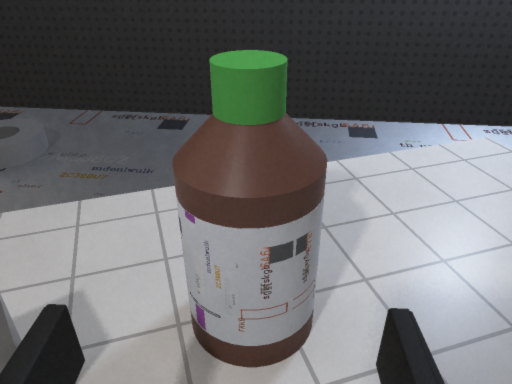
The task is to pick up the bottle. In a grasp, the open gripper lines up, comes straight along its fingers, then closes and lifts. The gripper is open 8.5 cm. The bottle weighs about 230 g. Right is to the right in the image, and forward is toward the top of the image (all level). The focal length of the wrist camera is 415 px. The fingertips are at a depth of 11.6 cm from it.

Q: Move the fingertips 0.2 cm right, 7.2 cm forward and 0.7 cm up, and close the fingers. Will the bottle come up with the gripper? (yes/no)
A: yes

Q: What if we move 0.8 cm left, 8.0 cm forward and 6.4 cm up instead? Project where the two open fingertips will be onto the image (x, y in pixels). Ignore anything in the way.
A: [95, 37] and [328, 37]

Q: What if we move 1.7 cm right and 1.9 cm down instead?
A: [148, 375] and [429, 379]

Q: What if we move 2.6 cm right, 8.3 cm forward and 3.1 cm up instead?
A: [196, 119] and [404, 119]

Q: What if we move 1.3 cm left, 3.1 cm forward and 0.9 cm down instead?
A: [76, 280] and [316, 283]

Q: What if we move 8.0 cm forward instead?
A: [143, 187] and [334, 188]
